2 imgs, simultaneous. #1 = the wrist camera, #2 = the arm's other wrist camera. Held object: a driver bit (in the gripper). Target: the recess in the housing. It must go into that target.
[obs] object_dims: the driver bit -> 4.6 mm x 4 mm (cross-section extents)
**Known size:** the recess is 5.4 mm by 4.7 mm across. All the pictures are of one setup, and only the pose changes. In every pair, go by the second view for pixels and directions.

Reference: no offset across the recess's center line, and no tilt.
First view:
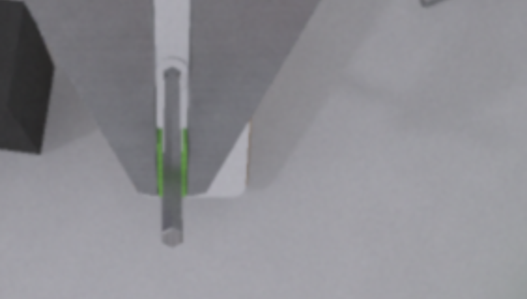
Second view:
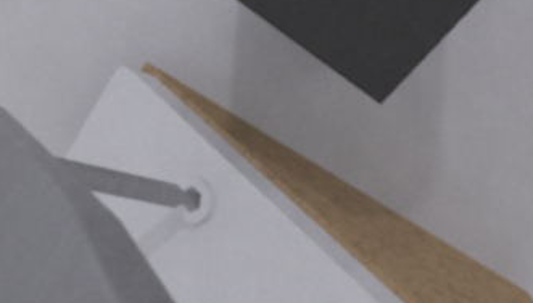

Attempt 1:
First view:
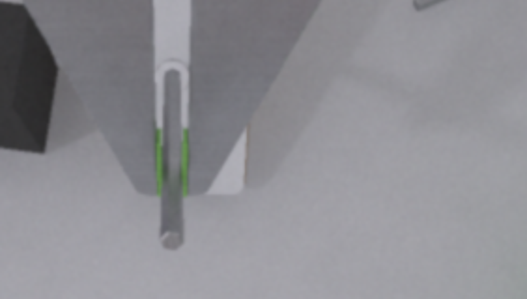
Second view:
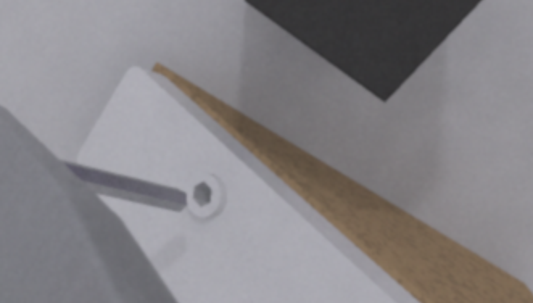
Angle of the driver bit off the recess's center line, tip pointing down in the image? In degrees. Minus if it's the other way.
+1
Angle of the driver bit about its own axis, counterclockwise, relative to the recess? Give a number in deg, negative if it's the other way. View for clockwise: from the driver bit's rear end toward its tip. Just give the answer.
+18
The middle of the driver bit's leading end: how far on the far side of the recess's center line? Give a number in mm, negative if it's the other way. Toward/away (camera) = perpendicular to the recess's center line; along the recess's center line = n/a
-3.8
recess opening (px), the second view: [202, 194]
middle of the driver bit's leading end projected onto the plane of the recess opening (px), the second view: [215, 208]

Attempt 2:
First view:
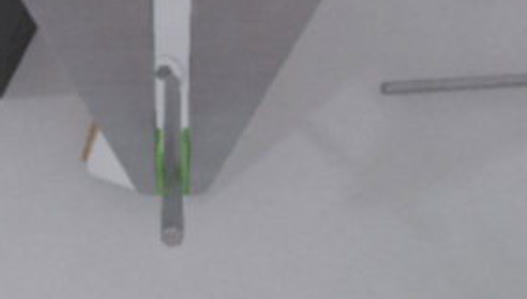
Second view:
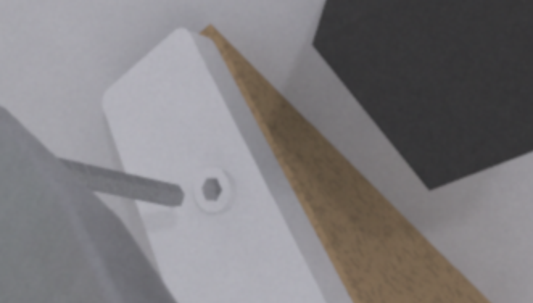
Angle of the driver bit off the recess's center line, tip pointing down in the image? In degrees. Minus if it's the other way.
0
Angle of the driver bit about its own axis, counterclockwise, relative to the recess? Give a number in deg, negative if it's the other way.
+10
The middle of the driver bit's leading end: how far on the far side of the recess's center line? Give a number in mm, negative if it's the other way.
-0.8
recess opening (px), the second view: [211, 189]
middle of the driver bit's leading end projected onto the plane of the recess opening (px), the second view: [212, 204]

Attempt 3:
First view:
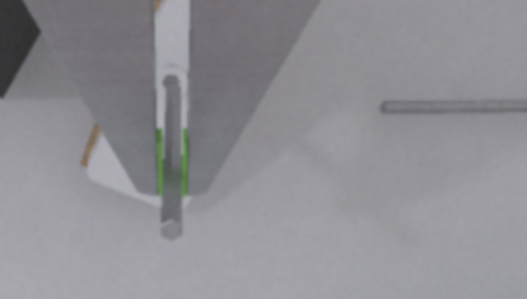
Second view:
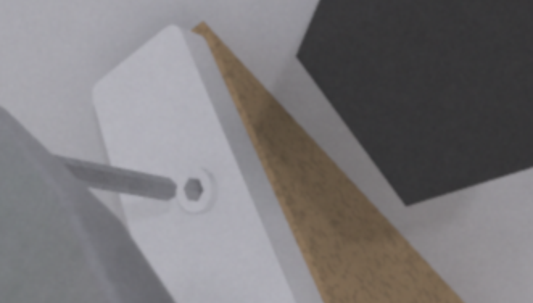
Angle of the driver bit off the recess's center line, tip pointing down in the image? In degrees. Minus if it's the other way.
-1
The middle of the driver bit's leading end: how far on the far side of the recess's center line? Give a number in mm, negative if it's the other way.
-0.8
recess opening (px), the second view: [193, 189]
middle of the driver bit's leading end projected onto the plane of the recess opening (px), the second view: [195, 195]
